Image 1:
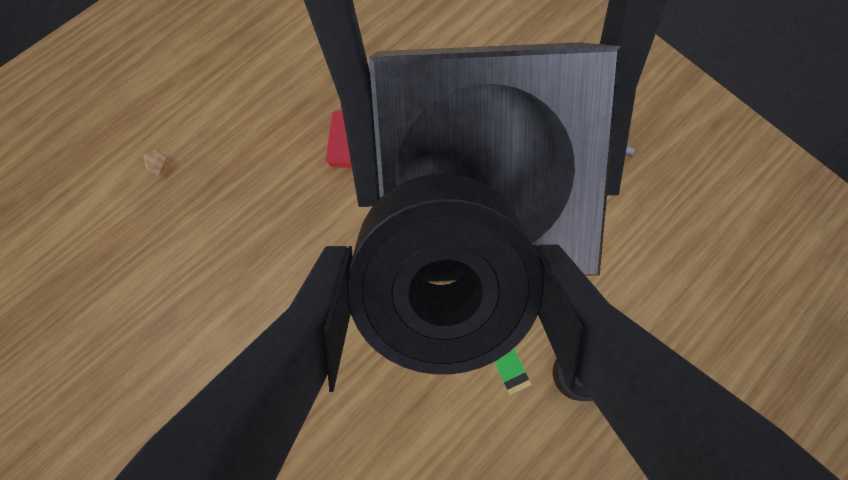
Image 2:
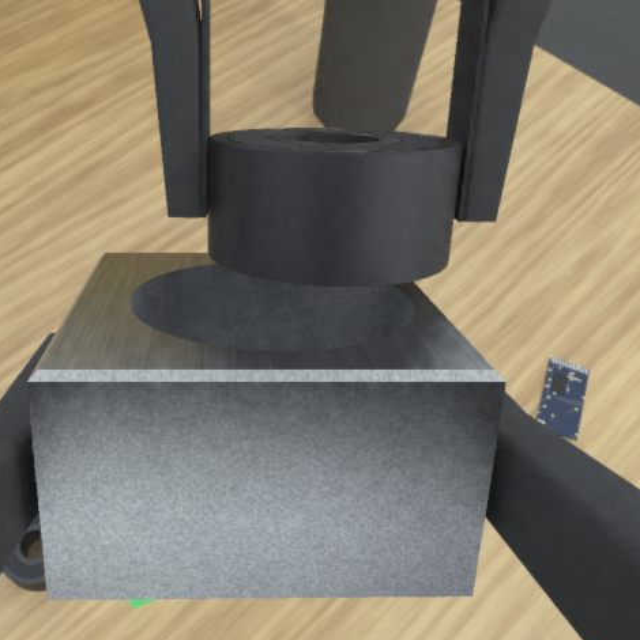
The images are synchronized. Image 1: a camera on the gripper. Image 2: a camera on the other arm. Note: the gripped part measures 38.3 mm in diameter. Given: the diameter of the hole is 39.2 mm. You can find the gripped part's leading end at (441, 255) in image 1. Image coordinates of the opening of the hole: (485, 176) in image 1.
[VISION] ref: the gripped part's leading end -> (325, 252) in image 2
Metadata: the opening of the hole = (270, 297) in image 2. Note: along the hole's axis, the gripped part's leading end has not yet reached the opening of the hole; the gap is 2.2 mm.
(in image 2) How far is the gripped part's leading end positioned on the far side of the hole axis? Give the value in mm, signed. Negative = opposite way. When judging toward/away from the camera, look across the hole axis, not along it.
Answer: +18.5

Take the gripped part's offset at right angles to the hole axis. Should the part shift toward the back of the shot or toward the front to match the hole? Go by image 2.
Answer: Toward the front
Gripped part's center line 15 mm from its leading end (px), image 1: (444, 286)
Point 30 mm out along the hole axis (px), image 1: (508, 225)
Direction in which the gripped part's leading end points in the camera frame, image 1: [-0.03, -0.37, 0.93]
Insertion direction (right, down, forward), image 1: [-0.03, -0.37, 0.93]
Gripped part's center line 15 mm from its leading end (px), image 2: (331, 158)
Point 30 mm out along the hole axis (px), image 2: (277, 70)
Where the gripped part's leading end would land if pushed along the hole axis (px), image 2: (325, 265)
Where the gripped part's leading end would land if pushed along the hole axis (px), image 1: (440, 252)
